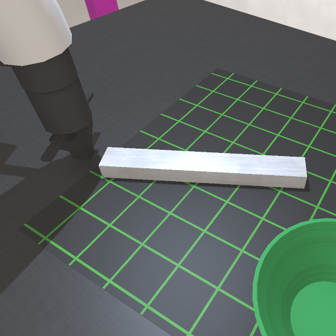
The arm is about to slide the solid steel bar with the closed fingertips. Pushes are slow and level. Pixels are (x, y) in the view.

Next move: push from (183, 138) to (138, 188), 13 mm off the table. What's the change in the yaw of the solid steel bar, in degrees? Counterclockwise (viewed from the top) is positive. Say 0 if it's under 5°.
26
